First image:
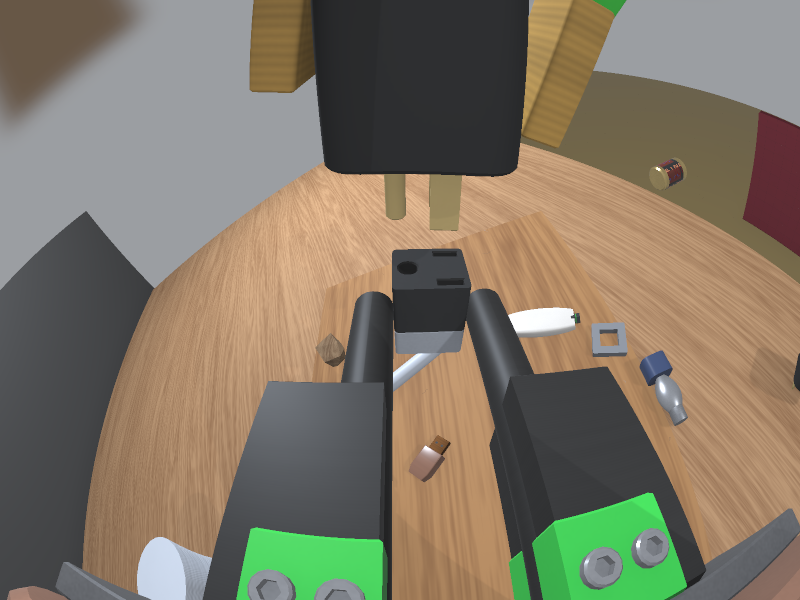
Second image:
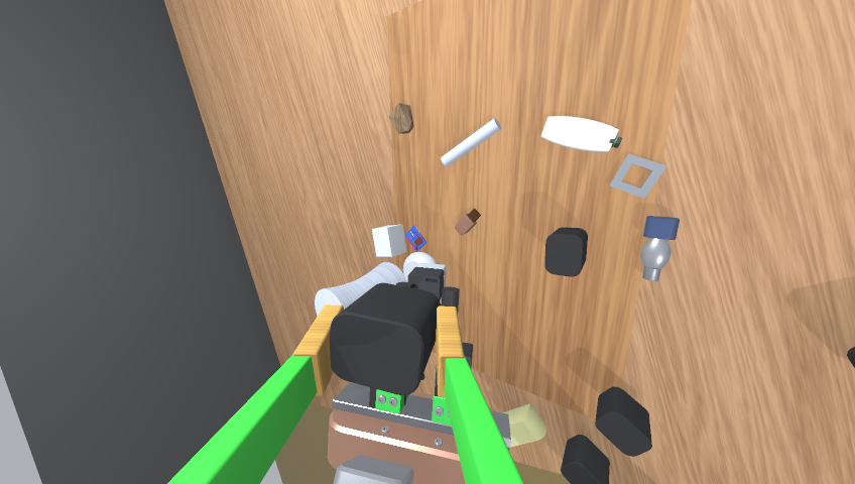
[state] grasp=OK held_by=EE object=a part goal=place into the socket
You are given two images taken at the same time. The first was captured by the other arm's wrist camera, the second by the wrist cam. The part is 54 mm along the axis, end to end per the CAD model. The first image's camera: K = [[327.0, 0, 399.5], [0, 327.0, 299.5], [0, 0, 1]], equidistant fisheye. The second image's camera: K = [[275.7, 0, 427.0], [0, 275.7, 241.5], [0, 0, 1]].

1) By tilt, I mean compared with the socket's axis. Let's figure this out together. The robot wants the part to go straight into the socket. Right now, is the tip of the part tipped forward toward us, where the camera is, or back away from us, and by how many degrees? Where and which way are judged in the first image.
Forward toward us, 3 degrees.
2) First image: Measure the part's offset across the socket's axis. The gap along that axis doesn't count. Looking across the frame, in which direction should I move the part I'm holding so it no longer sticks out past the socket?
To the right.
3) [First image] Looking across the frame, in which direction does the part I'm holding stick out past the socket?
To the left.
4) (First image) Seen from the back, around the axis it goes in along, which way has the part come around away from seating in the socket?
Clockwise
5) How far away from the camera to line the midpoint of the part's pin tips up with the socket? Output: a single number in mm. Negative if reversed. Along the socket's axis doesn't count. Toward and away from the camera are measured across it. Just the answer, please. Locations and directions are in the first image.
2.1
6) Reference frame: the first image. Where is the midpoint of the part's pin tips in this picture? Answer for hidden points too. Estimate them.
(420, 217)
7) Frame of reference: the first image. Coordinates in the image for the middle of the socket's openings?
(429, 267)
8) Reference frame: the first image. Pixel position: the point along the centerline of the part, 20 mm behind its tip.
(421, 133)
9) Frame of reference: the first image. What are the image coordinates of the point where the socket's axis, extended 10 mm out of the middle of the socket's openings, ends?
(430, 235)
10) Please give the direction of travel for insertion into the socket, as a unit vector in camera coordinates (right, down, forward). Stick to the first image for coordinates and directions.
[0.02, 0.74, 0.68]
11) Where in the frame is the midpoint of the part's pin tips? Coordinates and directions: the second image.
(411, 302)
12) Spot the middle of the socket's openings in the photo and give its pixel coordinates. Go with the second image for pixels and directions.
(423, 289)
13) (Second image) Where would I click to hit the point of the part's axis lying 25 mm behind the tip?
(397, 322)
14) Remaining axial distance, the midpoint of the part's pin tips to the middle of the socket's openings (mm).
16.4 mm
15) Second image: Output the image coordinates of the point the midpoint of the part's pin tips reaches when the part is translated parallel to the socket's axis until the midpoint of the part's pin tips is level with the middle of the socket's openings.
(418, 291)
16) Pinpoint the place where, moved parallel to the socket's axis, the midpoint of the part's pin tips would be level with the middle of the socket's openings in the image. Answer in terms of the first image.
(419, 271)
